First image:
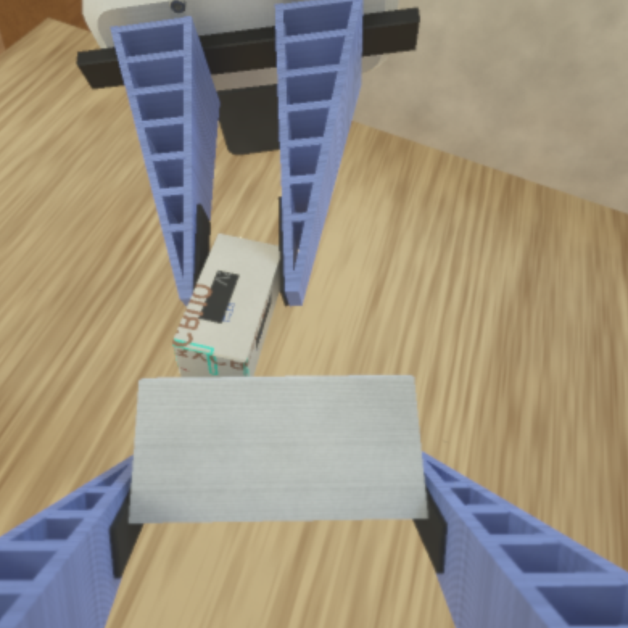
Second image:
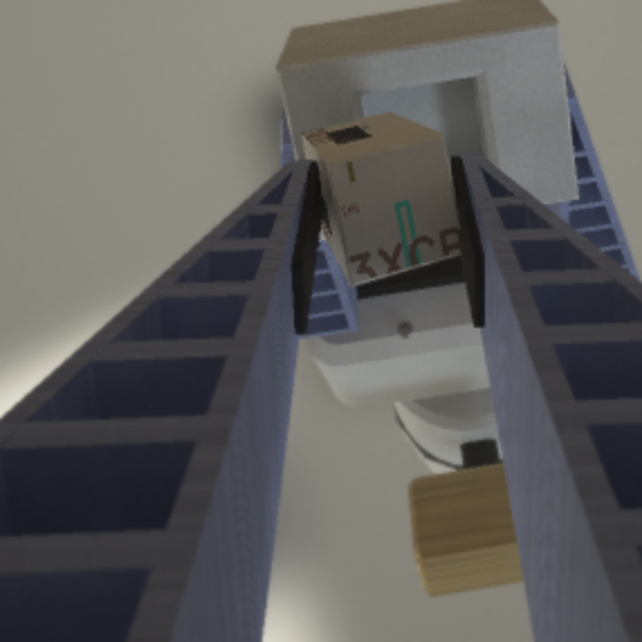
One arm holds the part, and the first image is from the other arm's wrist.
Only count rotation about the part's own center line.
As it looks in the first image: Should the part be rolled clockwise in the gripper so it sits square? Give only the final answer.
no

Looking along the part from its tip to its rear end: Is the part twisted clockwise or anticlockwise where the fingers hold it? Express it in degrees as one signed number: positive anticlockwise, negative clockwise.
-10

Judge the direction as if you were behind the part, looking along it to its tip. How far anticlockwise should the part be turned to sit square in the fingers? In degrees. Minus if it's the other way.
-10

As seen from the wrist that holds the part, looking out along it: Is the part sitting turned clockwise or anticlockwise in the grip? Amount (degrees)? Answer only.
anticlockwise, 10°
